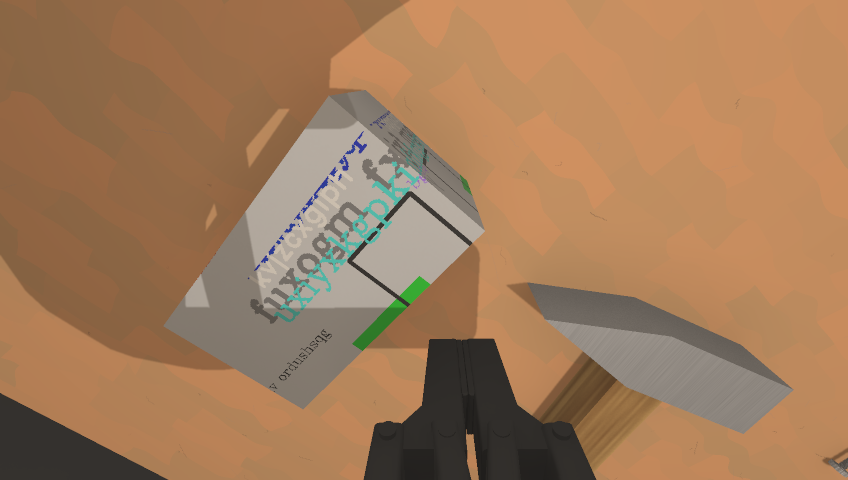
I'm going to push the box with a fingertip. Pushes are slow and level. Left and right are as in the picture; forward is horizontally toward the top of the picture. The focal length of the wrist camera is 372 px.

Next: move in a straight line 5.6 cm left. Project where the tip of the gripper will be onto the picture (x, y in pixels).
(308, 355)

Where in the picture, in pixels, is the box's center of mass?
(335, 243)

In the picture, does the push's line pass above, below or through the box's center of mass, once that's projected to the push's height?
Below it

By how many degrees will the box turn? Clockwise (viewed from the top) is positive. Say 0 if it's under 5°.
25

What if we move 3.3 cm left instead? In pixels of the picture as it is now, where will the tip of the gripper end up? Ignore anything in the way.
(369, 356)
